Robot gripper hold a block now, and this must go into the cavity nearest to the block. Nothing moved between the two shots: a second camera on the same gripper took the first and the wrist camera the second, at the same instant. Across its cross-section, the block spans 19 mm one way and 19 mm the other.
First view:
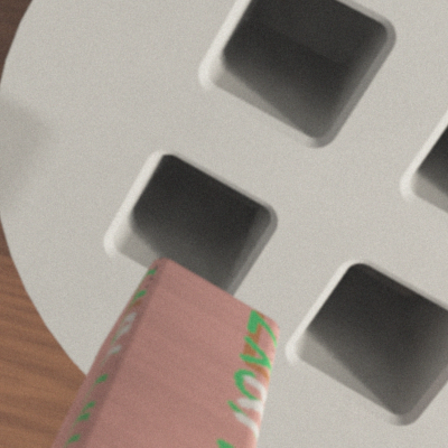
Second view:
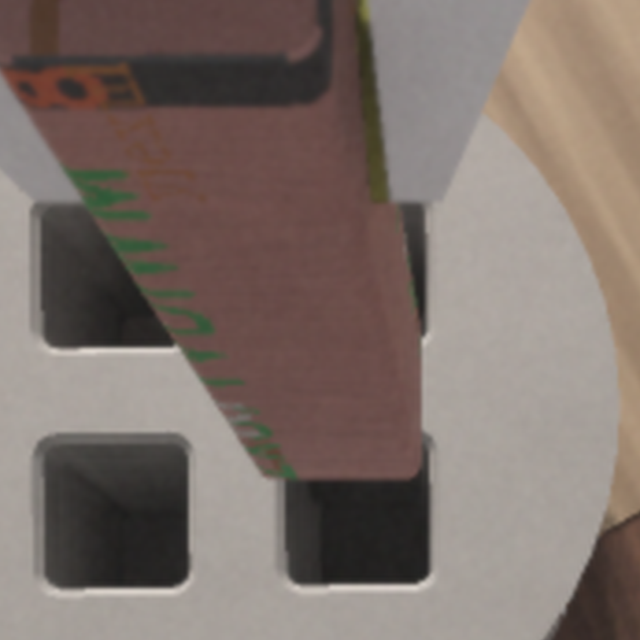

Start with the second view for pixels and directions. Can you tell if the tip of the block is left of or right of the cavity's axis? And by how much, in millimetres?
right, 0.5 mm
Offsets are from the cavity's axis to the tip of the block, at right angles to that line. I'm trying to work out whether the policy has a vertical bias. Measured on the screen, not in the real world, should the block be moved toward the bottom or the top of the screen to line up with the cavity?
Bottom
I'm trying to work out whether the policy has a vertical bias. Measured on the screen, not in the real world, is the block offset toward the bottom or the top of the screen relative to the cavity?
Top
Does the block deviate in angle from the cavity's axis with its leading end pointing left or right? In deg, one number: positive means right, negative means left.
+1
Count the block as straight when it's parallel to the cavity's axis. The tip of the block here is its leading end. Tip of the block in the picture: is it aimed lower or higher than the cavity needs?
lower
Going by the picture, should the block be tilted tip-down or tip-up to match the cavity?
tip-up
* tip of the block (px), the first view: (186, 340)
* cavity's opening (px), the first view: (187, 232)
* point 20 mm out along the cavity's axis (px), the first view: (159, 285)
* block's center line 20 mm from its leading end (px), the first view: (160, 415)
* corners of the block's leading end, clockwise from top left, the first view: (158, 251), (284, 325), (214, 425), (95, 354)
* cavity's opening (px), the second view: (357, 510)
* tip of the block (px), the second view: (339, 399)
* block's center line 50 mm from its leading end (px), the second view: (263, 194)
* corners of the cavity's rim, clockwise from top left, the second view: (283, 438), (429, 436), (431, 582), (285, 584)
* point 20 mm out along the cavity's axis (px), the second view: (342, 475)
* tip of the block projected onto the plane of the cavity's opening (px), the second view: (360, 460)
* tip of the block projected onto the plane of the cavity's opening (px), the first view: (224, 257)
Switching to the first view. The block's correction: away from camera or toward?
Toward the camera.
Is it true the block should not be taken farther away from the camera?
Yes
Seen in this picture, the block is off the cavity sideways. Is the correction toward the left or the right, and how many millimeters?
Toward the left, 6.8 mm
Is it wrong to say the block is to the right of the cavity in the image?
No
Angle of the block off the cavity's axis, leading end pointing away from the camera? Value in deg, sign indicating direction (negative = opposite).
+1
